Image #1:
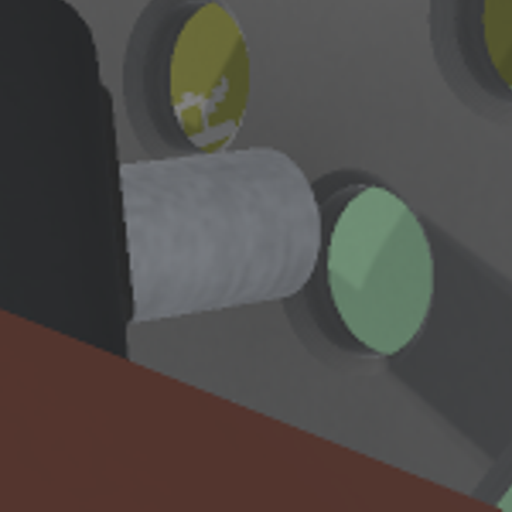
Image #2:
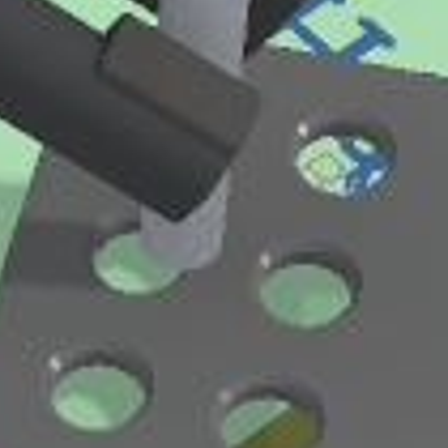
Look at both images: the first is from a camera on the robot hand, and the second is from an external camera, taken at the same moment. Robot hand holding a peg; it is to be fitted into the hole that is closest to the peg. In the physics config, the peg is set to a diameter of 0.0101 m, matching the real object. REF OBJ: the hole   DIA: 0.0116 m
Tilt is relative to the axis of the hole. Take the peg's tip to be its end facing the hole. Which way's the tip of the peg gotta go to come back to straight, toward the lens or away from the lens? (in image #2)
Away
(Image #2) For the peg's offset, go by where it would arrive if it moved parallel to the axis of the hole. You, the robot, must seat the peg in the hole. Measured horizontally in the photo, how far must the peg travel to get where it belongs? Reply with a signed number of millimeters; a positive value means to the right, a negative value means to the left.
-5.0 mm
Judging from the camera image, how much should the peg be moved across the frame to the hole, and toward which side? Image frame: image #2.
5.0 mm toward the left
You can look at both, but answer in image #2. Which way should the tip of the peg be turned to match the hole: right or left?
Right
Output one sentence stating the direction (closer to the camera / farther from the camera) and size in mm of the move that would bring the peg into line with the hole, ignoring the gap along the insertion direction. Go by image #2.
Move it 1.3 mm farther from the camera.
